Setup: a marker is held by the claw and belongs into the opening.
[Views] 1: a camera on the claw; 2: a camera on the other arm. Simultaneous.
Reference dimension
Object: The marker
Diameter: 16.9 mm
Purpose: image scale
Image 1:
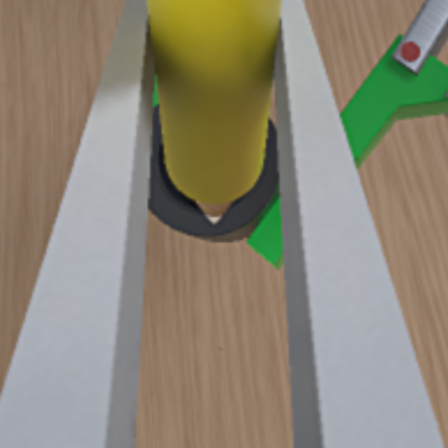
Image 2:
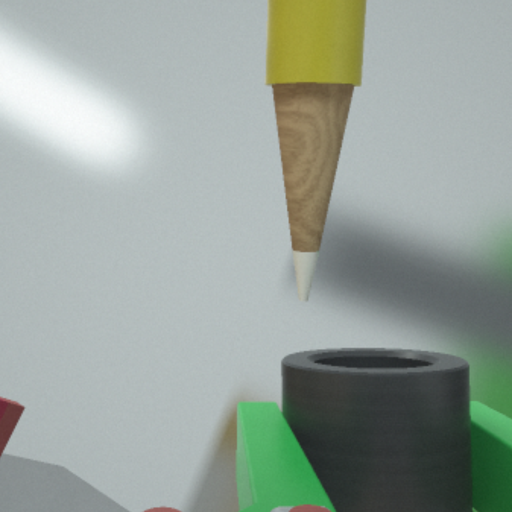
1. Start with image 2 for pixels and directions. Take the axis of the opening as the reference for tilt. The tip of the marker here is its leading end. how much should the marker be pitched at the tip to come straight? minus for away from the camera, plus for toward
+14°
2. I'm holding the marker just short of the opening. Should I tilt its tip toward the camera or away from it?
Toward the camera.
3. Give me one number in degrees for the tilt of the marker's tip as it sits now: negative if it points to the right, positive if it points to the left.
+4°
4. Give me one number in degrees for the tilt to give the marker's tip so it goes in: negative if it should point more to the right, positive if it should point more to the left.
-4°
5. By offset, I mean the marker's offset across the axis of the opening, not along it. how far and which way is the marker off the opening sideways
12.2 mm left
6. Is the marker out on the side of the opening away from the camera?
Yes
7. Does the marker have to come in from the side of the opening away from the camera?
Yes
